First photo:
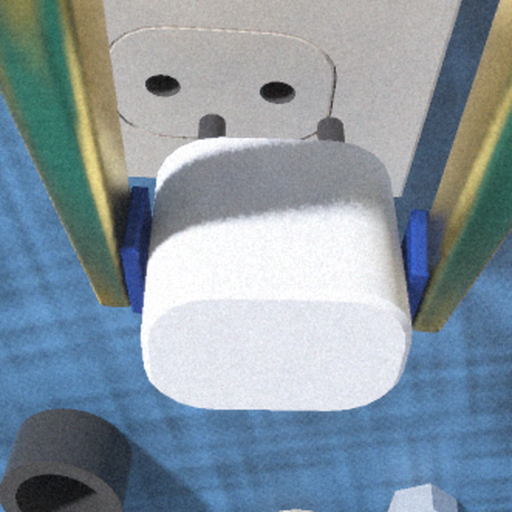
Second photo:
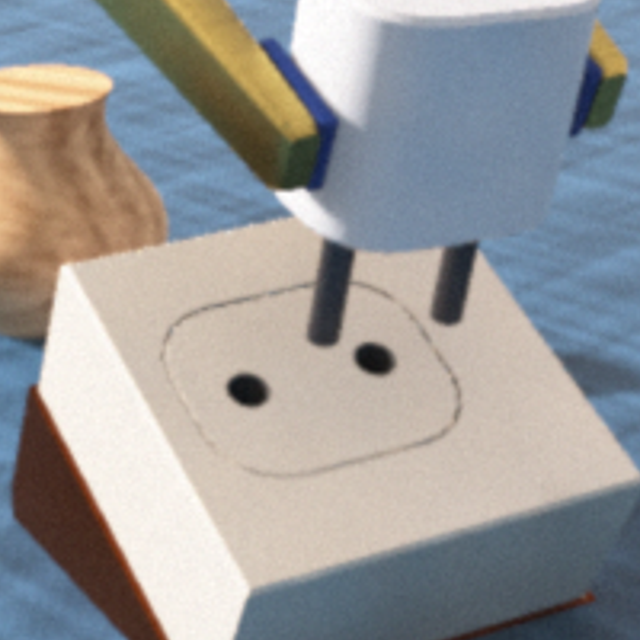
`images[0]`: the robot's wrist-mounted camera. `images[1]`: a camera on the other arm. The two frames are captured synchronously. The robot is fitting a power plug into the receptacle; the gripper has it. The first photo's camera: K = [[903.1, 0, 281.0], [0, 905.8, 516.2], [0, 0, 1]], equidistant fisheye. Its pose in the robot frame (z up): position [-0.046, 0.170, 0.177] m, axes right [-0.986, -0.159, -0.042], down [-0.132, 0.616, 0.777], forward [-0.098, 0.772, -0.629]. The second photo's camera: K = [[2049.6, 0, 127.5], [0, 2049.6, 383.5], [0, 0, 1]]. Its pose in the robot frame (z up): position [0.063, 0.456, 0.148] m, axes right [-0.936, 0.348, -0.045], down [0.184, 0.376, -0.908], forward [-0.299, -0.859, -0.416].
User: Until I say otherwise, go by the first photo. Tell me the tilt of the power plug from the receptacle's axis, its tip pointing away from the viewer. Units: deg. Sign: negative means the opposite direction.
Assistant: 16
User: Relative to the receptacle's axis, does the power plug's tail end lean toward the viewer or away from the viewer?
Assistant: toward
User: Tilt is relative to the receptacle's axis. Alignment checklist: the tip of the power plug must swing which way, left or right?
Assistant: right
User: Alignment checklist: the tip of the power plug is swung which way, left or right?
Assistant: left
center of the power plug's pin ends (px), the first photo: (271, 123)
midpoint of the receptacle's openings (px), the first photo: (220, 88)
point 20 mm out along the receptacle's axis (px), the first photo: (206, 186)
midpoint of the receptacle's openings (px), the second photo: (312, 374)
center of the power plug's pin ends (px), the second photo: (384, 330)
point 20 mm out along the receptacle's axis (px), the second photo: (347, 267)
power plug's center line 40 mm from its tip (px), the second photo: (441, 44)
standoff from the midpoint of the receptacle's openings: 6.3 mm
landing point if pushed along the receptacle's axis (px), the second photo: (373, 362)
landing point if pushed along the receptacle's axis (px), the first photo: (274, 94)
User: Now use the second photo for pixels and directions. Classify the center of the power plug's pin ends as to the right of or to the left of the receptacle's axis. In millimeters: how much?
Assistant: right, 7.0 mm
